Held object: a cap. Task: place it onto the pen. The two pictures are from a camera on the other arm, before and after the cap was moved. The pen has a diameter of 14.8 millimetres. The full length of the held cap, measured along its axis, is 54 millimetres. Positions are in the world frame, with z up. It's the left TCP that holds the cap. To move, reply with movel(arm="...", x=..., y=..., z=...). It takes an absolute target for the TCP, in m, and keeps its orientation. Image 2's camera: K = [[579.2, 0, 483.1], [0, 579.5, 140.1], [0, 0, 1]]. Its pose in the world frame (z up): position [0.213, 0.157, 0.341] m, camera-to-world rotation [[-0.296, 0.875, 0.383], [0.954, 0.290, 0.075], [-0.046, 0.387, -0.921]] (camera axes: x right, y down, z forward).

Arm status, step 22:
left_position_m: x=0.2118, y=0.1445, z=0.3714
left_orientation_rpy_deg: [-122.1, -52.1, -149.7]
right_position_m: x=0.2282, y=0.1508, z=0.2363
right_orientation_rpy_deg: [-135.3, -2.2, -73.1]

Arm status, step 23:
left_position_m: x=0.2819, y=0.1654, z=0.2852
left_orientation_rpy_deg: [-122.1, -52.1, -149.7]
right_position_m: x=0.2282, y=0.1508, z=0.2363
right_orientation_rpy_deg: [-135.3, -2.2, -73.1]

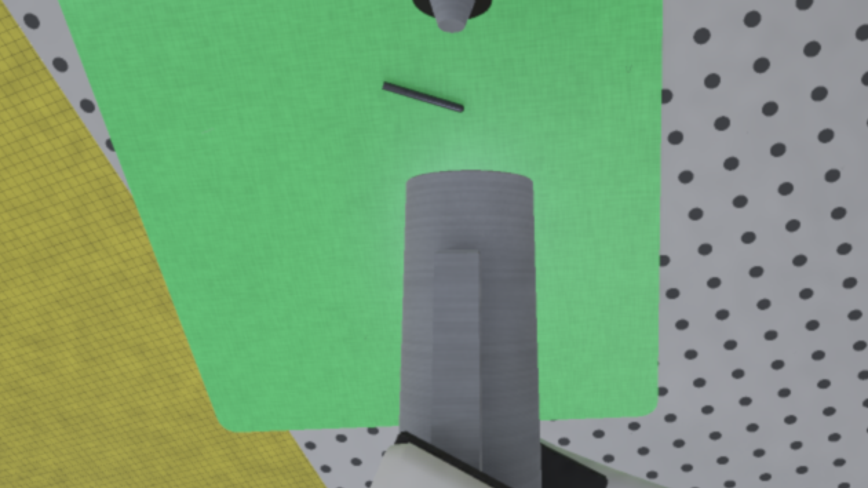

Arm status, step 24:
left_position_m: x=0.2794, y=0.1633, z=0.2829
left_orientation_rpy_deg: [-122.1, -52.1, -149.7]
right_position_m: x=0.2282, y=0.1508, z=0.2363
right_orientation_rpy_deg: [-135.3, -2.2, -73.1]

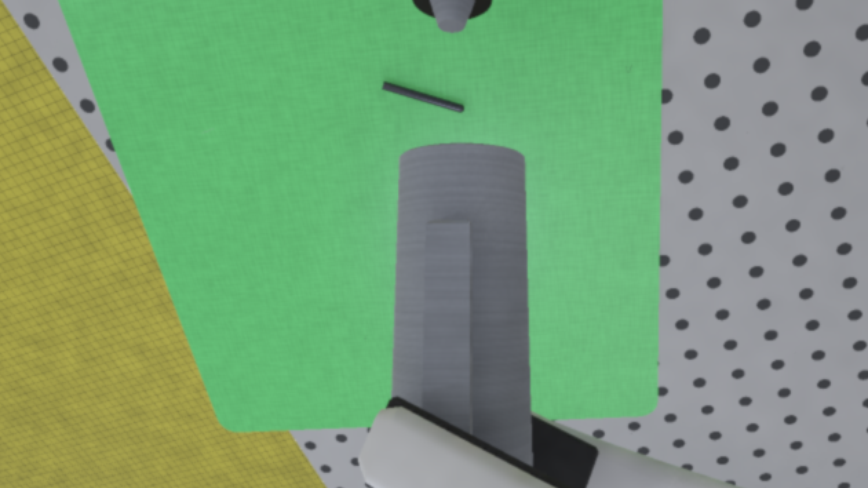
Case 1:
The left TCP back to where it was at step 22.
movel(arm="left", x=0.2118, y=0.1445, z=0.3714)

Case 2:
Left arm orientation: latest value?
[-122.1, -52.1, -149.7]

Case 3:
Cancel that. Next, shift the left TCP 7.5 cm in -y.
movel(arm="left", x=0.2794, y=0.0883, z=0.2829)

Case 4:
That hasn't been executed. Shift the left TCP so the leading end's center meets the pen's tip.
movel(arm="left", x=0.2637, y=0.1556, z=0.2693)
